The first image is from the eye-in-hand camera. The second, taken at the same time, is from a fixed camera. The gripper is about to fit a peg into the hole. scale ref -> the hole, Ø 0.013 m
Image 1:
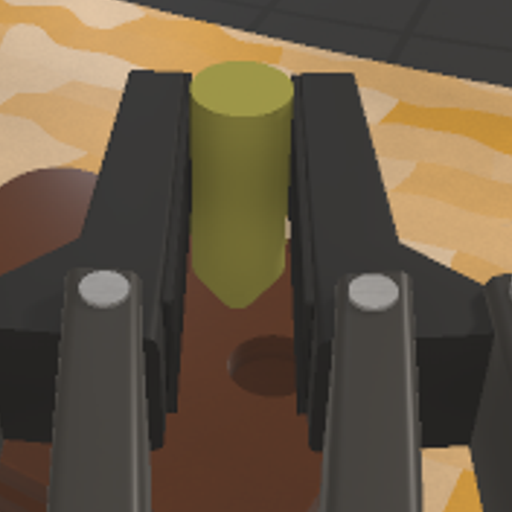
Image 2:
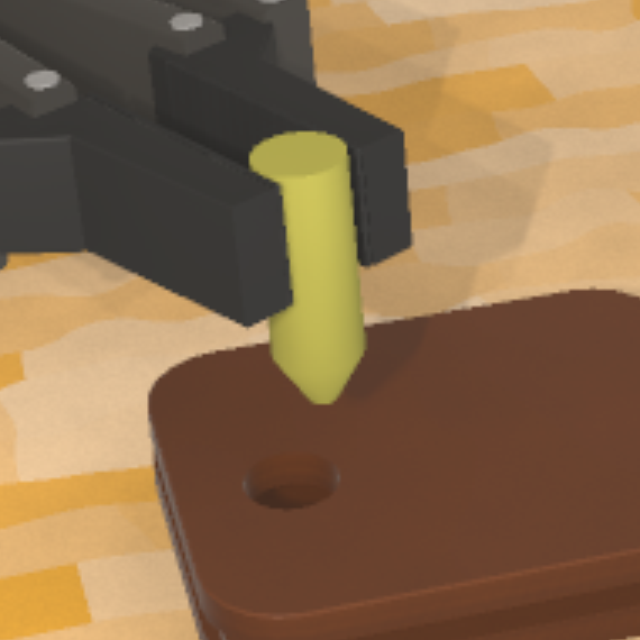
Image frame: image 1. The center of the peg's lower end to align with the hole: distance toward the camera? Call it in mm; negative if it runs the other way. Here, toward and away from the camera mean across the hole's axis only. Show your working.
Image 1: tip at (237, 299), hole at (273, 365)
Image 2: tip at (323, 396), hole at (291, 480)
Let g be the gap along the axis, d the offset away from image 1's camera, and s the offset to the right in image 1
s ≈ -5.2 mm
In image 1 it looks 9.2 mm out along the axis: 0.7 g + 0.72 d + 0.02 s = 9.2
In image 2 it looks 10.6 mm out along the axis: 0.81 g - 0.48 d - 0.34 s = 10.6
Solving: g = 11.8 mm, d = 1.5 mm
=> 1.5
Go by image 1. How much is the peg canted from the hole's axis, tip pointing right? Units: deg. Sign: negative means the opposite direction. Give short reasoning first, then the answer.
Tip at (237, 299)
30 mm back along its center line: (241, 129)
If it were straight, that would be at (239, 123)
The difference has a component of 1.7 px right
At about 8.13 px/mm, that's 1.7 / 8.13 = 0.2 mm
Its back end leans asin(0.2 / 30) = 0° that way
=> 0
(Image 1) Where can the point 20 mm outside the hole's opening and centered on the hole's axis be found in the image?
(277, 263)
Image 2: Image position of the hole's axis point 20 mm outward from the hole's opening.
(281, 355)
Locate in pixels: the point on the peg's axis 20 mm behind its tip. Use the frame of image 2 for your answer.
(310, 266)
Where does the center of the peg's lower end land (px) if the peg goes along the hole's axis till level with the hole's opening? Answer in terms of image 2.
(328, 469)
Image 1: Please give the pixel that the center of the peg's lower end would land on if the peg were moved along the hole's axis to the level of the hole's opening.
(236, 357)
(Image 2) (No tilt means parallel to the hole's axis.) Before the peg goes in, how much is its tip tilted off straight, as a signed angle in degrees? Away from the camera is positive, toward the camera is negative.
-2°
